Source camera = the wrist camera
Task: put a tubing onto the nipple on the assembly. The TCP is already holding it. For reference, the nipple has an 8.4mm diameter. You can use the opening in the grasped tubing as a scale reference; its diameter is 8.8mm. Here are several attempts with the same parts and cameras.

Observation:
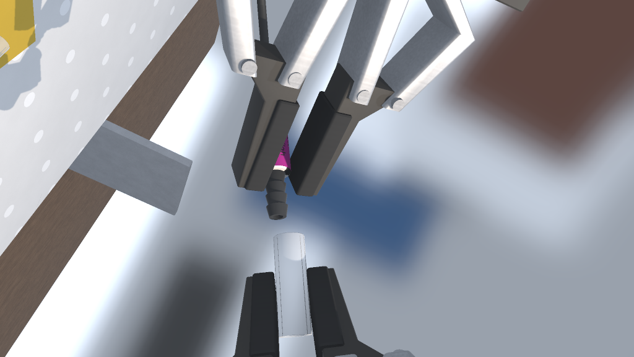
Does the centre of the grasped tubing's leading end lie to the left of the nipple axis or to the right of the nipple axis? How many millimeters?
3 mm right
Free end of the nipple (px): (277, 217)

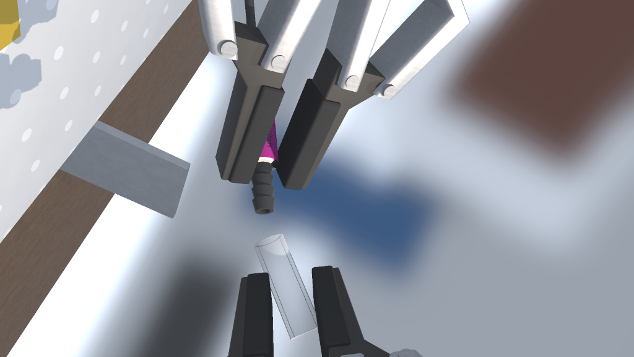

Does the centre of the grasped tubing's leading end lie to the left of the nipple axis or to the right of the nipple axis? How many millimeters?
1 mm right
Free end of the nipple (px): (264, 211)
